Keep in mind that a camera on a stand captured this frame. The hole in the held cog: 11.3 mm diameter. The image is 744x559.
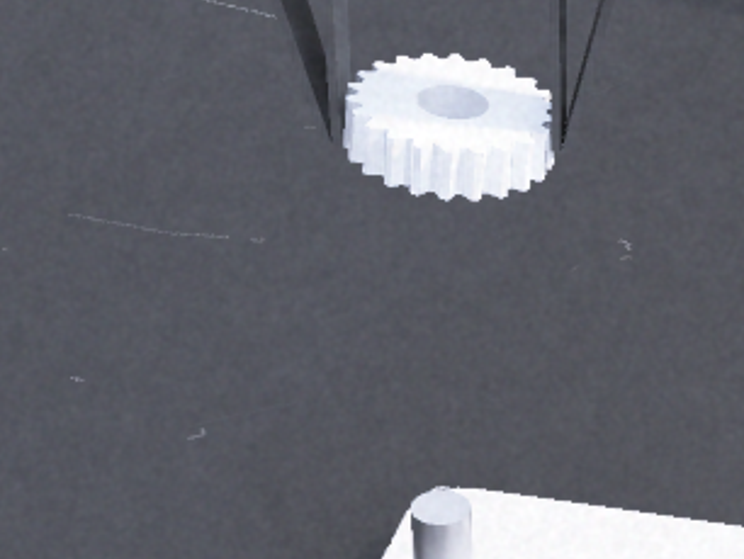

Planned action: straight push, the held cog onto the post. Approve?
Not yet. Swing the held cog's top 6° left, pivoting on its leading end. Shift the held cog 3.1 mm left and 1.0 mm closer to the camera. Then slide it straight on.
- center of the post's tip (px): (441, 507)
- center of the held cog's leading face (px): (448, 148)
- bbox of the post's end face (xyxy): [410, 490, 471, 524]
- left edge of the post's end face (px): (410, 508)
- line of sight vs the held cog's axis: 62°
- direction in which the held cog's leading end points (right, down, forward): [-0.13, 0.79, 0.60]
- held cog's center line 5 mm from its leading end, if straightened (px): (447, 119)
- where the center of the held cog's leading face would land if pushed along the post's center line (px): (459, 503)
